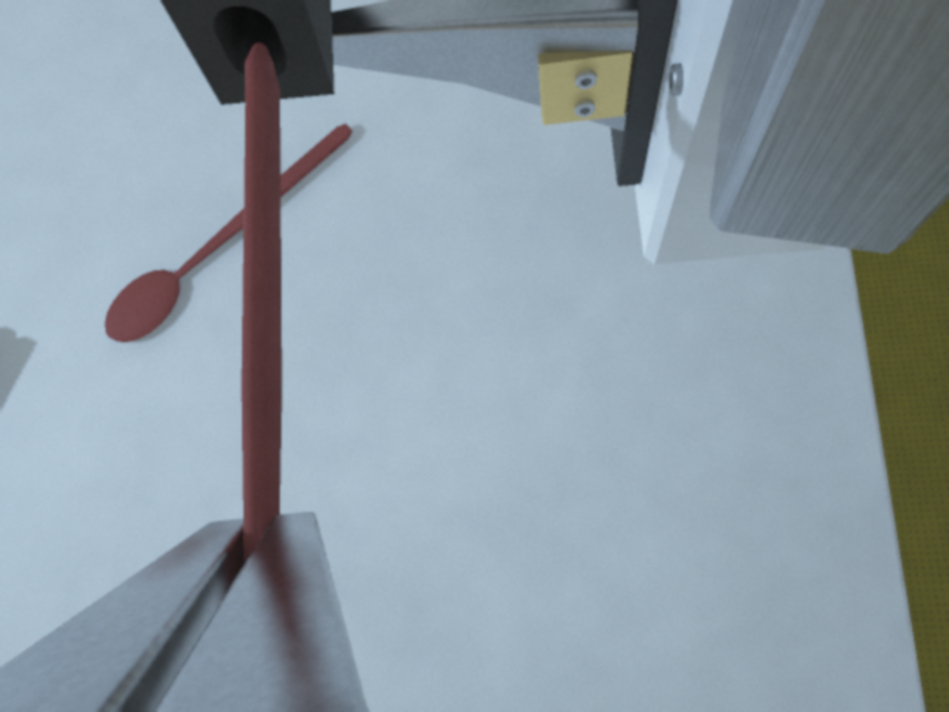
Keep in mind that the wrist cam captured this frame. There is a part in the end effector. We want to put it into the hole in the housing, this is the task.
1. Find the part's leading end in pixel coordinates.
(263, 56)
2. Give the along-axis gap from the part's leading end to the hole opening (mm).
2.5 mm
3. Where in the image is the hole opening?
(252, 45)
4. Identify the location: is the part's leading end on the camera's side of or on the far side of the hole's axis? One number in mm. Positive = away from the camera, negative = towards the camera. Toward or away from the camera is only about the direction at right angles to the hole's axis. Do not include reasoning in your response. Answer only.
-0.8
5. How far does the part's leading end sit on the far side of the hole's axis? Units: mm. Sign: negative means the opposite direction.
-0.8
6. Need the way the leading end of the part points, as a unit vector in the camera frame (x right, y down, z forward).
[-0.10, -0.95, 0.31]
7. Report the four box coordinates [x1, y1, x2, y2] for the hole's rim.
[213, 5, 288, 79]
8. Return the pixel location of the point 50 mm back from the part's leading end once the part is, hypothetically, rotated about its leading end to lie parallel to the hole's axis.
(262, 369)
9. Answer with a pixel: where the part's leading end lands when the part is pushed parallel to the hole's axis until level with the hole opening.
(263, 43)
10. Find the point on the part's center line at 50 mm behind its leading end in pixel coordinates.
(262, 369)
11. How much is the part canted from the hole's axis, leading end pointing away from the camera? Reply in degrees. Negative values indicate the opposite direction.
0
